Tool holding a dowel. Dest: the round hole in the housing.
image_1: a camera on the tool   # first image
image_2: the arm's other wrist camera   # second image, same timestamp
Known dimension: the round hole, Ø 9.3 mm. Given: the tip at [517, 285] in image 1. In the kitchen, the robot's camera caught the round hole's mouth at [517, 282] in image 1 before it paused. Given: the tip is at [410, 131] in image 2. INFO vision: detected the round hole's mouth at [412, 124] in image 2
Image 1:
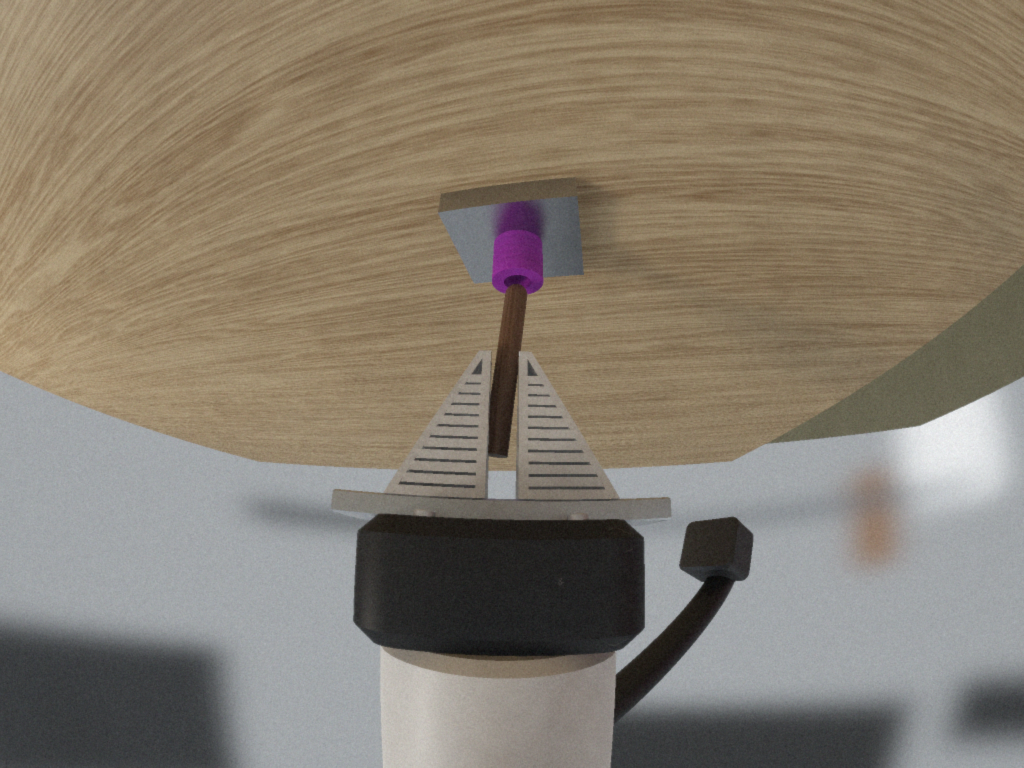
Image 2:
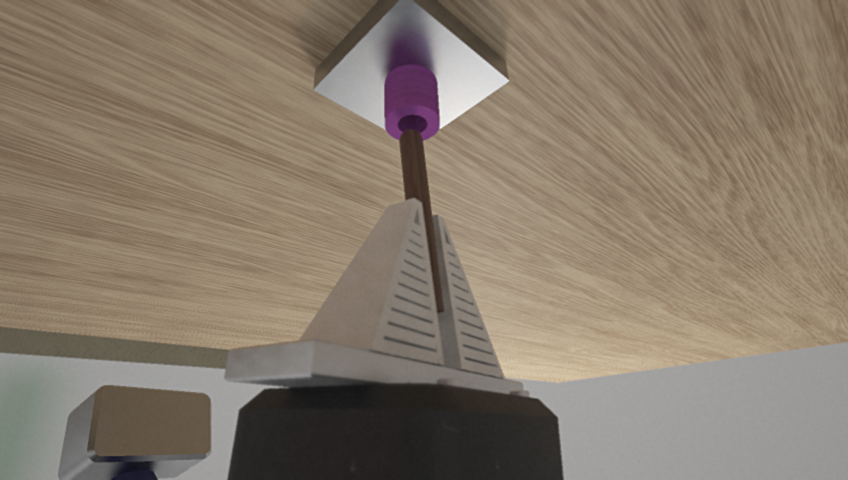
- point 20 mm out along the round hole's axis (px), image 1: [516, 335]
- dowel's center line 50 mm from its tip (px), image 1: [497, 433]
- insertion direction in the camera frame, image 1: [0.02, -0.95, 0.32]
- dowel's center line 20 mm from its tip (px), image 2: [416, 189]
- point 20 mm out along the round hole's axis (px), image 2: [414, 180]
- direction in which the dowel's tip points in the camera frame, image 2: [-0.11, -0.93, 0.35]
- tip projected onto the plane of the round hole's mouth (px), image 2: [409, 126]
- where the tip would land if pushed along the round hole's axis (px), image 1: [517, 280]
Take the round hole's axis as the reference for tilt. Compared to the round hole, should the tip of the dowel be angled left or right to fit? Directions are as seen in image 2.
Right.
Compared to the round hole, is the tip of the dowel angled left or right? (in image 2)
Left.
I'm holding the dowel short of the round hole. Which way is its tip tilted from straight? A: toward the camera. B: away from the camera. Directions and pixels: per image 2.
A
